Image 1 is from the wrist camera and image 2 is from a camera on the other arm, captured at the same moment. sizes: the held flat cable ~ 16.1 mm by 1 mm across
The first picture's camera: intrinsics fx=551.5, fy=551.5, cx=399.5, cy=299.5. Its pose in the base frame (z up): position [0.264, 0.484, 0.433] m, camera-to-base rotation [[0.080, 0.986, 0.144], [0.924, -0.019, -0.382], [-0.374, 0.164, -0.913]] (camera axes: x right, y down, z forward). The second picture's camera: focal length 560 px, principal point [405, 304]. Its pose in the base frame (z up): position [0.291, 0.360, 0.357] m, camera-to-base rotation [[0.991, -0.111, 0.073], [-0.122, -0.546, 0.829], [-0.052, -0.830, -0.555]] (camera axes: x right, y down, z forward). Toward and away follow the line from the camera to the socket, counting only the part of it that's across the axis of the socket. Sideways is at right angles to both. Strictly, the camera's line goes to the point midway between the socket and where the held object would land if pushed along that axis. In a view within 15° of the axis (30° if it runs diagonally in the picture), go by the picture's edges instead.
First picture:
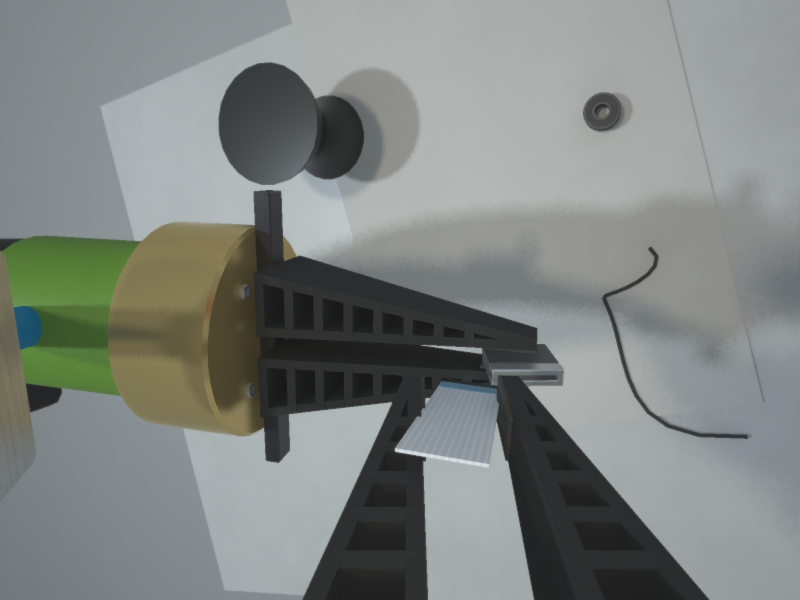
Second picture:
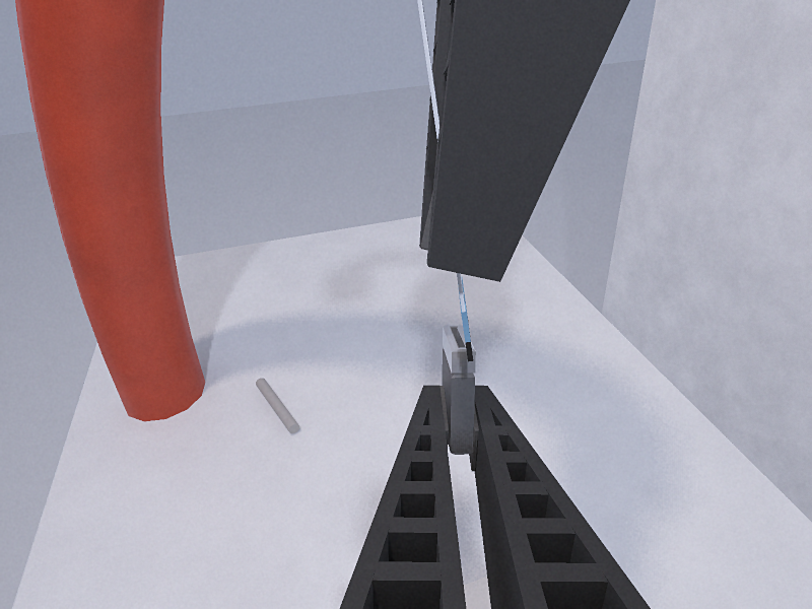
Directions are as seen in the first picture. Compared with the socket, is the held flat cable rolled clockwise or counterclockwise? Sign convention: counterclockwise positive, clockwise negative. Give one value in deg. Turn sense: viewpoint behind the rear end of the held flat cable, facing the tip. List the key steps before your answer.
Across its tip, its midline runs from [443, 379] to [501, 388]
Matched to the socket, that would run from [443, 382] to [502, 385]
So it's rolled about 5° clockwise
Final answer: -5

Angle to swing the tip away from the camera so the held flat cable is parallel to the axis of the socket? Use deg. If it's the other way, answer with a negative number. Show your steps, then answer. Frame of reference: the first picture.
Tip at [472, 383]
50 mm back along its center line: [448, 440]
If it were straight, that would be at [501, 486]
The difference has a component of 57.0 px towards the camera
At about 4.9 px/mm, that's 57.0 / 4.9 = 11.6 mm
Its rear end leans asin(11.6 / 50) = 13° that way, so its tip points away from the camera
Final answer: -13

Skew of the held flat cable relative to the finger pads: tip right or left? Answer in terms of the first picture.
Right

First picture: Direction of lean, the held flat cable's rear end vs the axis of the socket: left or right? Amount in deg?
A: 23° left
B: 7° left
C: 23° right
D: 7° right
B

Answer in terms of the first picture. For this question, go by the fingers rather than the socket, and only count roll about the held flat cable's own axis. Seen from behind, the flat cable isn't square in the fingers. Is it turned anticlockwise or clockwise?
clockwise

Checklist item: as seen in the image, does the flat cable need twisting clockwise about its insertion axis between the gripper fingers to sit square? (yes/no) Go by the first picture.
No
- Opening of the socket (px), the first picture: [527, 378]
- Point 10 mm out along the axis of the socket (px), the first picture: [535, 392]
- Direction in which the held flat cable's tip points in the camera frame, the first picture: [0.22, -0.06, 0.97]
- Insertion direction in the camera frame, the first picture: [0.02, -0.23, 0.97]
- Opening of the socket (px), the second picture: [458, 336]
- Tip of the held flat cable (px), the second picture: [468, 340]
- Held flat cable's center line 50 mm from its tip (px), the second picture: [429, 62]
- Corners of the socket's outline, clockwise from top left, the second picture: [450, 326], [456, 326], [466, 347], [459, 347]
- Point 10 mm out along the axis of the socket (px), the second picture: [458, 292]
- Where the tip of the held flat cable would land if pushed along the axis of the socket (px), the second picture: [467, 359]
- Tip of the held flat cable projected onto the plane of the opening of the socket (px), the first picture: [470, 378]

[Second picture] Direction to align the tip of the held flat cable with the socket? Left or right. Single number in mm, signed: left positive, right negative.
2.1
